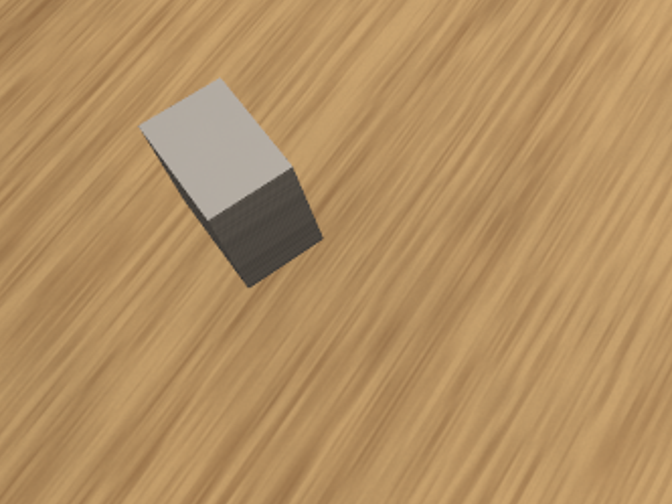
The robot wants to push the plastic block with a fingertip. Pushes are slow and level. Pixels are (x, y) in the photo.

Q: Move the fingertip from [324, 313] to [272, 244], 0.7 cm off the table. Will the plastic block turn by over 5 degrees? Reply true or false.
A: false
